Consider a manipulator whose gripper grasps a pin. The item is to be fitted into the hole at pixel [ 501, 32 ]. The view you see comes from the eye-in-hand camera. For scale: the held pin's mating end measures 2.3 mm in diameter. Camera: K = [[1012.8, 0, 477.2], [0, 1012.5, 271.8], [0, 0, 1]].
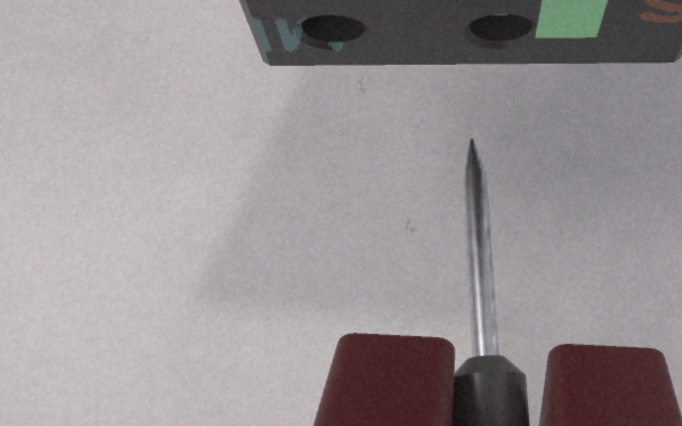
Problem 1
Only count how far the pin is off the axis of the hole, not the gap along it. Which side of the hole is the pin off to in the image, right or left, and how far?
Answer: Left, 2.7 mm
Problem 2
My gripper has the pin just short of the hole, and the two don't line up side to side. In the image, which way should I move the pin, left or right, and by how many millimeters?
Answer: Right, 2.7 mm
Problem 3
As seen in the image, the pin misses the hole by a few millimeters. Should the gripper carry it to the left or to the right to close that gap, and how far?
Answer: To the right, 2.7 mm
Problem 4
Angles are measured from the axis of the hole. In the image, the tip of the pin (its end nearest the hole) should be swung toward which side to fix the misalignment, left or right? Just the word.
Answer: right
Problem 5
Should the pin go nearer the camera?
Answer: Yes
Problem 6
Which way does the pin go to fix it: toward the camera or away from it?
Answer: Toward the camera, 9.3 mm.
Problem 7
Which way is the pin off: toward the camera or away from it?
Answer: Away from the camera, 9.3 mm.
